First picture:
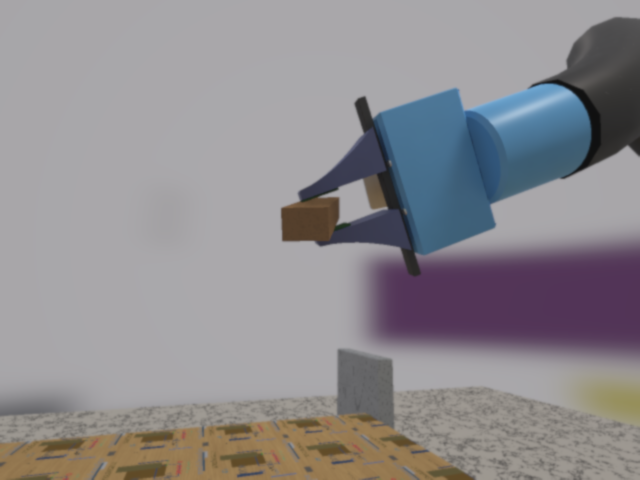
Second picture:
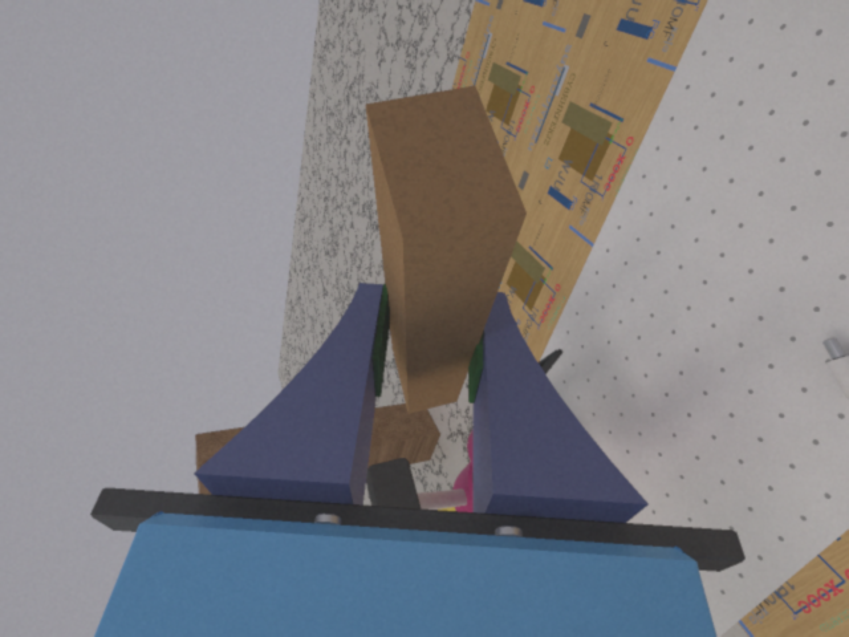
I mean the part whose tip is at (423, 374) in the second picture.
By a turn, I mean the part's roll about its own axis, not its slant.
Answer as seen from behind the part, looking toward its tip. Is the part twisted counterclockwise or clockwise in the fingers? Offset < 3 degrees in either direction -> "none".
Counterclockwise
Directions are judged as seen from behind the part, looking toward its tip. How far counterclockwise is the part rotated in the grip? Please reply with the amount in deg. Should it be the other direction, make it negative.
18
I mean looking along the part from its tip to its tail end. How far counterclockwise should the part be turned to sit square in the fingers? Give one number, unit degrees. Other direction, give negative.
18
